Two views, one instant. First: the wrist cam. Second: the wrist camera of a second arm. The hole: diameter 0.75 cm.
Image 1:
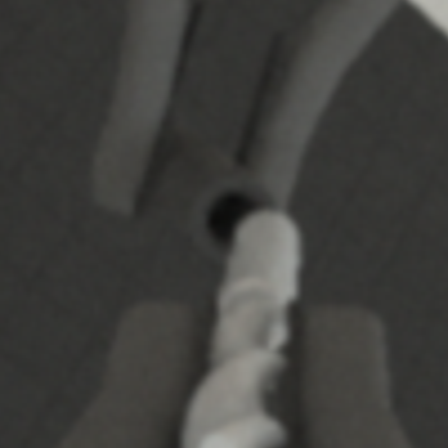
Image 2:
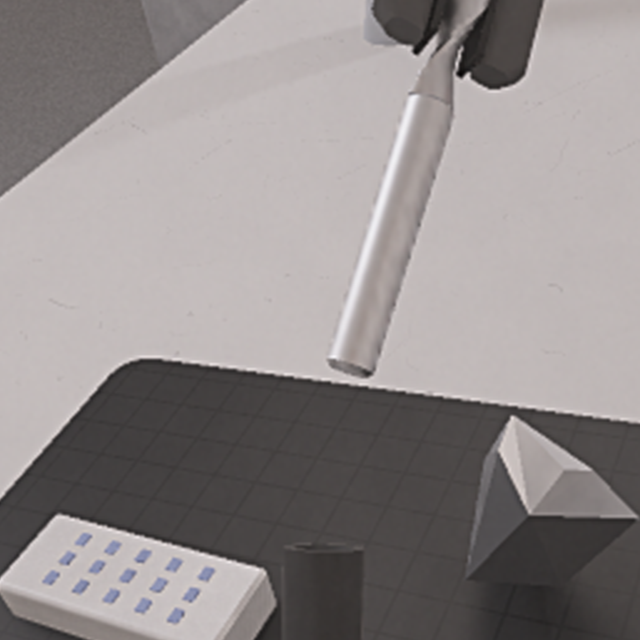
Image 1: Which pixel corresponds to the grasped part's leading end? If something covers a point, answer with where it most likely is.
(267, 240)

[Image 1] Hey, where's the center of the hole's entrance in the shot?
(234, 221)

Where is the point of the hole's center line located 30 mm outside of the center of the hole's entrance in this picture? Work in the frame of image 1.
(295, 276)

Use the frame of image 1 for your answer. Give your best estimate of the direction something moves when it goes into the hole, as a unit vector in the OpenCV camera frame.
[-0.28, -0.16, 0.95]

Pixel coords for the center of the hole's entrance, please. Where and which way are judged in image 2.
(324, 547)

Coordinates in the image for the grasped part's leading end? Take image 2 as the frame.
(348, 371)

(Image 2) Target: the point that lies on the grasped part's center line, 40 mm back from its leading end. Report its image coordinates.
(434, 93)

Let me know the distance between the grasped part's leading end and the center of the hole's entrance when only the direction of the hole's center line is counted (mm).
25.6 mm

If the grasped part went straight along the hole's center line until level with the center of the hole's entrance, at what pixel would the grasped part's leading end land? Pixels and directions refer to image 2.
(345, 549)

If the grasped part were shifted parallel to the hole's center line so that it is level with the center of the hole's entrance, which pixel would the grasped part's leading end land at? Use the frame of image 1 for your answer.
(218, 197)

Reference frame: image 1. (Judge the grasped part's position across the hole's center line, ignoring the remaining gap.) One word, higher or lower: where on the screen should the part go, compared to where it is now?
lower

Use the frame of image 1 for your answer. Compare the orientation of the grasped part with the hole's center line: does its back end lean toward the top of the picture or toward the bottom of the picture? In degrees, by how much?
Up, 3°

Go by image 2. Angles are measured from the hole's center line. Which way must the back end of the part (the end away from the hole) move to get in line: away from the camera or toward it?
Toward it

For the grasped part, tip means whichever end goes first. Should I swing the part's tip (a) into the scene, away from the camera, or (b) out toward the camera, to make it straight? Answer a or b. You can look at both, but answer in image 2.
a

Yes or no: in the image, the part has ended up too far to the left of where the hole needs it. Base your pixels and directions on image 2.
No

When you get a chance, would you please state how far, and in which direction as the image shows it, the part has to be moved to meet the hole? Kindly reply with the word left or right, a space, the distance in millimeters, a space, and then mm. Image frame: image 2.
left 3.2 mm

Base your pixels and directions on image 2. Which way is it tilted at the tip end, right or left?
left

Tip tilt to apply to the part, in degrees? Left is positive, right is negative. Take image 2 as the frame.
-16°
